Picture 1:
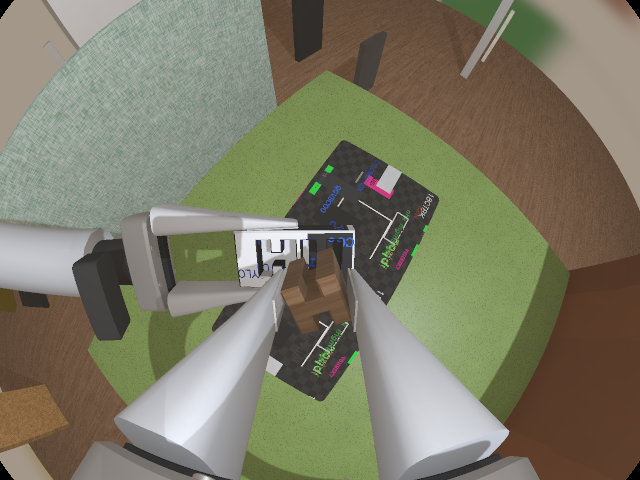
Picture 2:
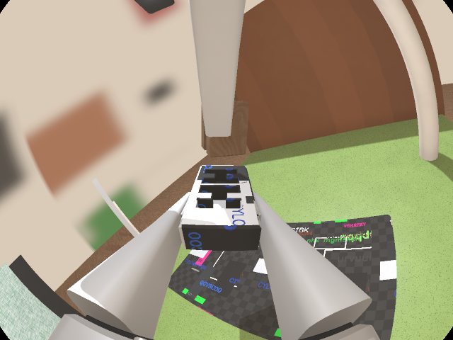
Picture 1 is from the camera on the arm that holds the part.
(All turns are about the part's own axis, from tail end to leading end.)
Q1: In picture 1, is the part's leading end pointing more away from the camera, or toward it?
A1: away
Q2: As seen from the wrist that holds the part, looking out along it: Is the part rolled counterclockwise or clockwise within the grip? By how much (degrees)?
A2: 20° counterclockwise
